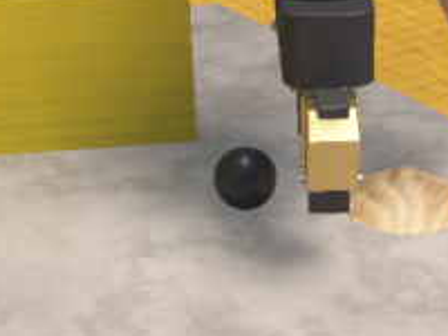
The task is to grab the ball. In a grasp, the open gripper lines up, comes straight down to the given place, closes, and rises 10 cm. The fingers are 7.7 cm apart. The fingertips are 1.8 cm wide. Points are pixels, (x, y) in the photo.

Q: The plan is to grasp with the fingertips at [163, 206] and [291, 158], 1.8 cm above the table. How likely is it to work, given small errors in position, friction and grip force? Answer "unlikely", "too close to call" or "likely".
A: likely
